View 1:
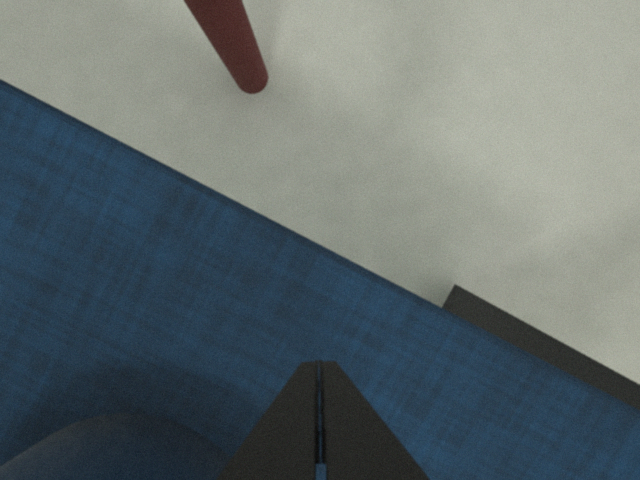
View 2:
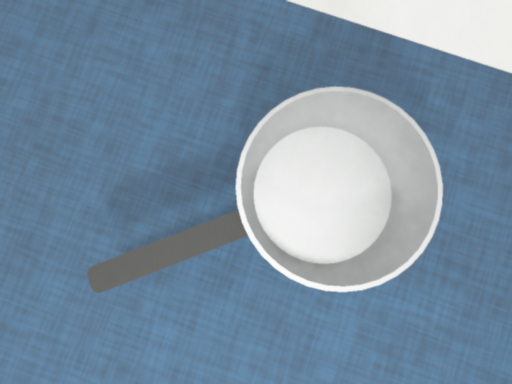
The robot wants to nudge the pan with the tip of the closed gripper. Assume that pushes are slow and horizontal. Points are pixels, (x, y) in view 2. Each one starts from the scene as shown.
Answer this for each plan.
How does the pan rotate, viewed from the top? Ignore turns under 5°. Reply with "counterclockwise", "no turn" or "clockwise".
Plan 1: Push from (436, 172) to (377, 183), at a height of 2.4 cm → no turn
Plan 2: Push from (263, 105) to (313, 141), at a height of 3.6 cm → clockwise
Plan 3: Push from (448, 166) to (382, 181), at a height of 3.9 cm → no turn
